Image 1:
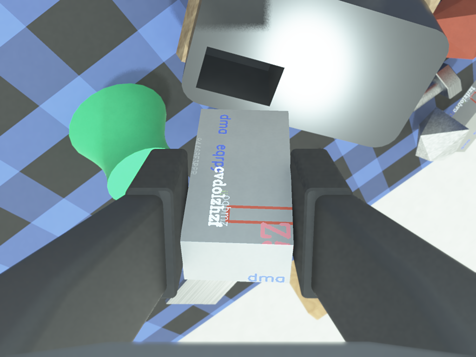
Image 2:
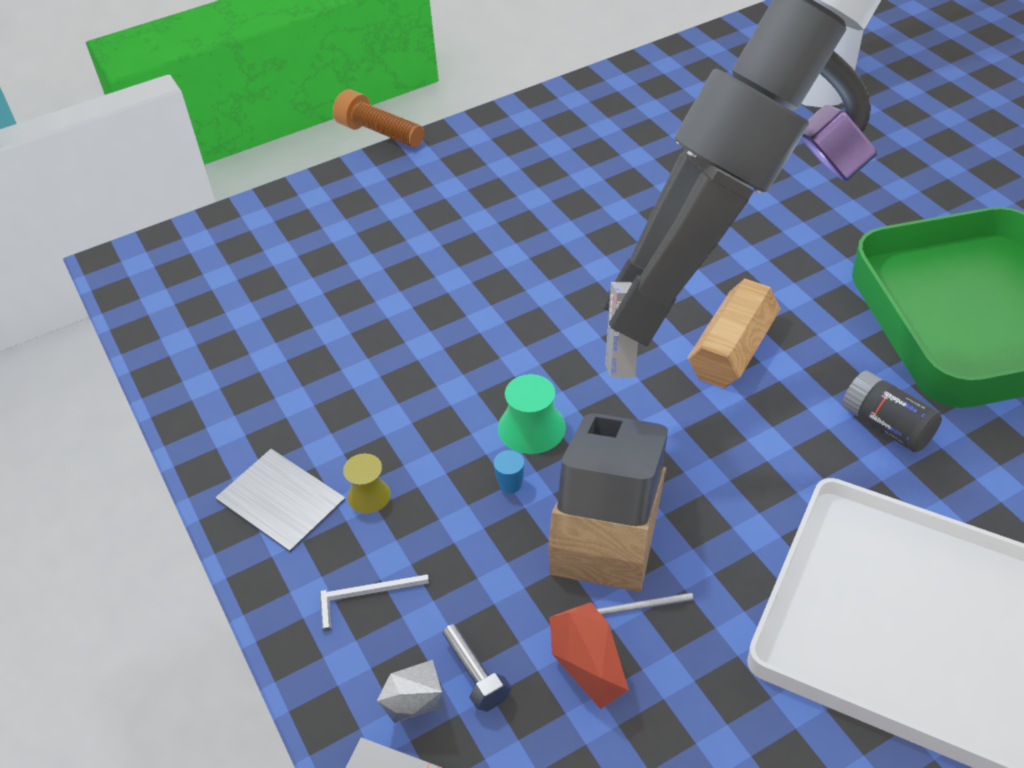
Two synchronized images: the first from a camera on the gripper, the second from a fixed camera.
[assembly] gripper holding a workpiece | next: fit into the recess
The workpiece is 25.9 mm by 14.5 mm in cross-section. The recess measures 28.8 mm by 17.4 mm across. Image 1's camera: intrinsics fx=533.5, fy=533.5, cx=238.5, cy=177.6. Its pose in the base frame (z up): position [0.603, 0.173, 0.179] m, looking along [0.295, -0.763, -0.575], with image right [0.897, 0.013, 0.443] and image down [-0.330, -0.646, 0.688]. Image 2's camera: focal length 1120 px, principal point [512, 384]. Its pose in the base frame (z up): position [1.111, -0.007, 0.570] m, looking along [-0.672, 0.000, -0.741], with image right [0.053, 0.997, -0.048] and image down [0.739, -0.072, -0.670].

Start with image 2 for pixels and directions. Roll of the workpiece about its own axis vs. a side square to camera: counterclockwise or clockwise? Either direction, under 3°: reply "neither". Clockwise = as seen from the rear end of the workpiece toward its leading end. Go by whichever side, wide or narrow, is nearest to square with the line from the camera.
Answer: counterclockwise

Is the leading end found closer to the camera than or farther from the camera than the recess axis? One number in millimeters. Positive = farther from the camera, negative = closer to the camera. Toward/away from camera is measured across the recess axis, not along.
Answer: -1.4

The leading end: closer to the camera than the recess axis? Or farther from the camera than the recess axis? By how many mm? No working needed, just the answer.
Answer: 1.4 mm closer

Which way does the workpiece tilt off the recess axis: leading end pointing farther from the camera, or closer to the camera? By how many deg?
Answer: 1° closer

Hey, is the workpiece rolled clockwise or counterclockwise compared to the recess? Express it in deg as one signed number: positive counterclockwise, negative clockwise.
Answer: 16

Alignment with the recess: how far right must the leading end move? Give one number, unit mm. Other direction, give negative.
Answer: -4.8

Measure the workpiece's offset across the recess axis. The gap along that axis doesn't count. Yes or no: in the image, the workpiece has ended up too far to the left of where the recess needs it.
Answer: No
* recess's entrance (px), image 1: [239, 77]
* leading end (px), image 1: [244, 129]
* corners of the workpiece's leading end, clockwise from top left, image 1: [201, 108], [288, 110], [285, 148], [203, 146]
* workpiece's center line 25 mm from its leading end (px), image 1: [241, 186]
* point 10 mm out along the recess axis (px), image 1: [239, 92]
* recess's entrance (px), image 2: [605, 427]
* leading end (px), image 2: [619, 370]
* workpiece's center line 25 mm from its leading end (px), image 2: [622, 330]
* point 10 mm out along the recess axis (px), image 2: [607, 411]
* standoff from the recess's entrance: 37.6 mm
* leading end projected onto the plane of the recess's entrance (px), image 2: [613, 428]
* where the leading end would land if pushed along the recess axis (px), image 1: [245, 66]
